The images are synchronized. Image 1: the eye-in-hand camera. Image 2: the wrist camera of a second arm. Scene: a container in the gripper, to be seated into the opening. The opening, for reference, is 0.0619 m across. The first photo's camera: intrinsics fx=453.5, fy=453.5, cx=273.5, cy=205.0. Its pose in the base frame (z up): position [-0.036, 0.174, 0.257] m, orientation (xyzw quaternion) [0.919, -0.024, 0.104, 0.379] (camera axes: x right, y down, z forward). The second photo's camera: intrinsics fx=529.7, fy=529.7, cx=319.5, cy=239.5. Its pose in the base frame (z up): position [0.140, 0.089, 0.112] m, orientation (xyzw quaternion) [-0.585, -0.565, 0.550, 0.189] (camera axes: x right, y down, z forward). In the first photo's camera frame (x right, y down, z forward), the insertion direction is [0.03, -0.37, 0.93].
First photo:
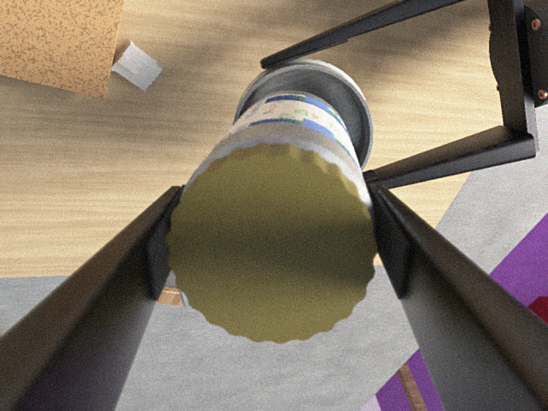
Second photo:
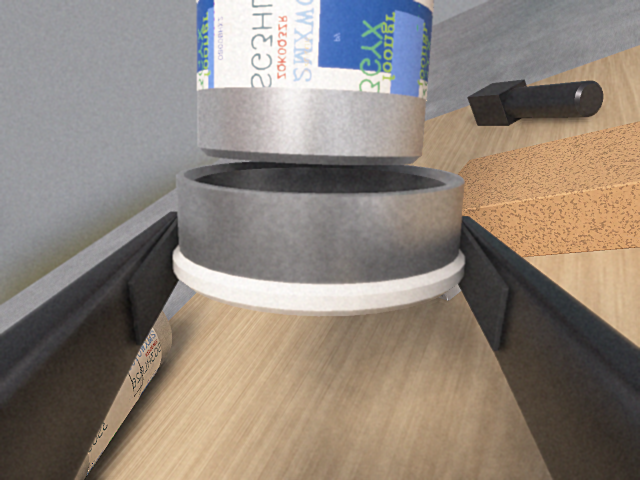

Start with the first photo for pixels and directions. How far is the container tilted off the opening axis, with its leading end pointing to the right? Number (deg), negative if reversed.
3
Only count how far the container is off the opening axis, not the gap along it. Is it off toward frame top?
No
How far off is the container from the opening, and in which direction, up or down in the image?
4.5 mm down
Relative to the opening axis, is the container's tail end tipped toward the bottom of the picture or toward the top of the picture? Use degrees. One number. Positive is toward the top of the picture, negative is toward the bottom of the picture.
1
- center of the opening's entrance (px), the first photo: (302, 138)
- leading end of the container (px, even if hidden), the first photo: (290, 149)
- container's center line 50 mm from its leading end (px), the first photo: (284, 180)
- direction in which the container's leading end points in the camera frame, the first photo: [0.08, -0.36, 0.93]
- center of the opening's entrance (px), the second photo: (320, 172)
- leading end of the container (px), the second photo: (310, 158)
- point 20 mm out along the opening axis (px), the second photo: (321, 89)
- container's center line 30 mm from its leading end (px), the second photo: (314, 35)
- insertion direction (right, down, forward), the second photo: [-0.02, 0.97, 0.24]
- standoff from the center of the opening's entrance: 3.0 mm
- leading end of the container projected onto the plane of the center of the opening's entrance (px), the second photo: (310, 169)
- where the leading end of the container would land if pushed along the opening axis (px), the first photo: (290, 147)
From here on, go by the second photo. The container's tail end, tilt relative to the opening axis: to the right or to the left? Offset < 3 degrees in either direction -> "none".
none
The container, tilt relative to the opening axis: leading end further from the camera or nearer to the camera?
nearer
